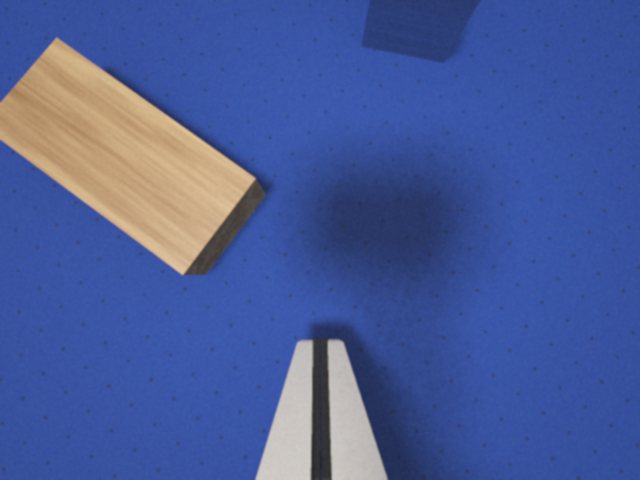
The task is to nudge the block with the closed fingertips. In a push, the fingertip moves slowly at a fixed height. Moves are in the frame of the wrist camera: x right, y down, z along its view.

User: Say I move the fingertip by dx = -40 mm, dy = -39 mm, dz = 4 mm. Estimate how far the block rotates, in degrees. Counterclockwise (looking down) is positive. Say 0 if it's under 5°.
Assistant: 0

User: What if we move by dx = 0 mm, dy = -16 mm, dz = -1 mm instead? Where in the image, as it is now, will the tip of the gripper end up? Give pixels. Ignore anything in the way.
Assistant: [320, 294]

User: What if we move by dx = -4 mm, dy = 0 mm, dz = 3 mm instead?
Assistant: [308, 344]
